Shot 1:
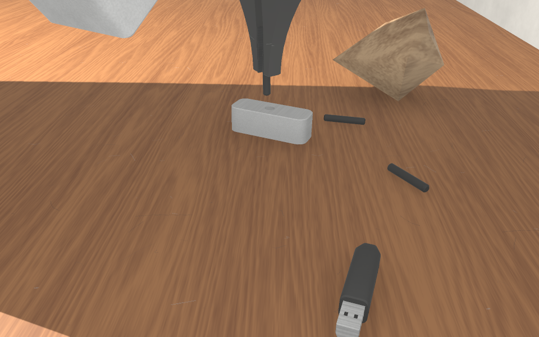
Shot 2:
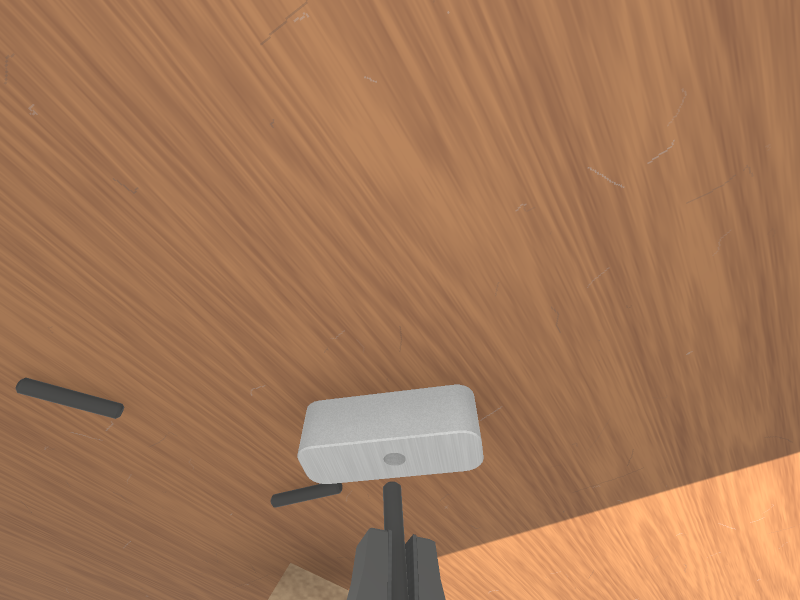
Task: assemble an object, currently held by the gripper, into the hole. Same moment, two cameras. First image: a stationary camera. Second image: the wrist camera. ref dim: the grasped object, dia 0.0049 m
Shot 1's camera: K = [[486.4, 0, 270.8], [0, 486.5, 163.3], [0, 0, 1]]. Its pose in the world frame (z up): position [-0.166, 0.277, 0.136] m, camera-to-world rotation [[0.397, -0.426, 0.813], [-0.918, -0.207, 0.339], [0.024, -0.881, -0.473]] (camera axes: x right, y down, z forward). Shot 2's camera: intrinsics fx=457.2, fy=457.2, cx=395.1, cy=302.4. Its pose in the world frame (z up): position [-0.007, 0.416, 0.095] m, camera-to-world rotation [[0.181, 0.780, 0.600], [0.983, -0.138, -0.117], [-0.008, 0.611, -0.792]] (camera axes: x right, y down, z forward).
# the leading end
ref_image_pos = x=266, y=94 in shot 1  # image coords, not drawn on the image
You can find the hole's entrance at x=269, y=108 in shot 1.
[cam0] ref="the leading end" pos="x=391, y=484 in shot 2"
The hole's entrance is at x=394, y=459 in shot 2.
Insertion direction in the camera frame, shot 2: [0.01, -0.61, 0.79]
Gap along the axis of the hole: 10.7 mm
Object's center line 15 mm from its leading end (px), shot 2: x=394, y=543
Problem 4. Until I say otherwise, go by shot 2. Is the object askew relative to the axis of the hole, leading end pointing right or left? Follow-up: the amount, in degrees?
4 degrees left
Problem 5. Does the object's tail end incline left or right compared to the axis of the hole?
Right
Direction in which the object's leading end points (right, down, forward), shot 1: [0.01, 0.91, 0.42]
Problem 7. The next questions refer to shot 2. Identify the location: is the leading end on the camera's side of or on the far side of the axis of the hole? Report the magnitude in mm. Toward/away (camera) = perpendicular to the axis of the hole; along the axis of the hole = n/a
4.7 mm to the camera's side
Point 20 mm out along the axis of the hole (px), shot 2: x=393, y=528
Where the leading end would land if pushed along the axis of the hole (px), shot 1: x=266, y=110
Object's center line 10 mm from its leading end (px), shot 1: x=266, y=79
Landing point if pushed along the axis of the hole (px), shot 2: x=392, y=449
